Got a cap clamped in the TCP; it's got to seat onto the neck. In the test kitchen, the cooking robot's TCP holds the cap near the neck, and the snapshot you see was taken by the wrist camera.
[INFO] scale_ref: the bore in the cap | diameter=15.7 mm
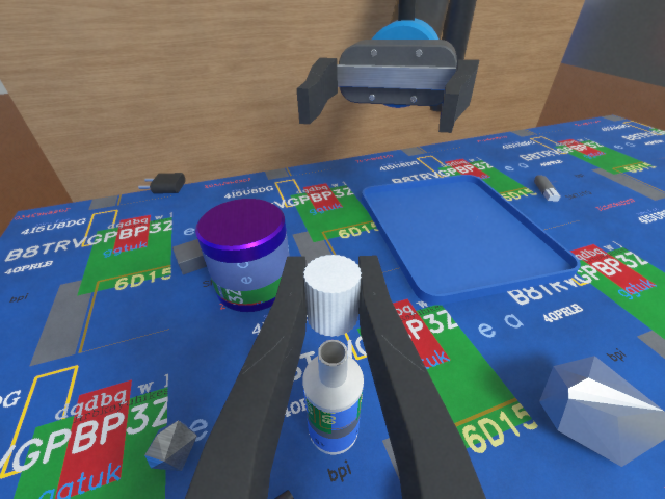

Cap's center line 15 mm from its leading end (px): (332, 288)
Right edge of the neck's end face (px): (348, 352)
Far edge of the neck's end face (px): (332, 339)
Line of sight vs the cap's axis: 40.7 degrees
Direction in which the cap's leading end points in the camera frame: [0.00, 0.79, 0.62]
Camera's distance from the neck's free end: 15.5 cm
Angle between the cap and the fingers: 92.8 degrees
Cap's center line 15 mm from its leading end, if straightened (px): (332, 289)
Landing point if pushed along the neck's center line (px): (332, 351)
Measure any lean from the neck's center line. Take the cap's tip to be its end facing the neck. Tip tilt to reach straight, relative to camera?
2.1° away from the camera.
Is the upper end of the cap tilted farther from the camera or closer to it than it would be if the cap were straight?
farther
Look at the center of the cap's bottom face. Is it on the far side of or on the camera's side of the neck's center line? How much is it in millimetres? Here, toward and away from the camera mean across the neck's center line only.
Far side, 0.3 mm
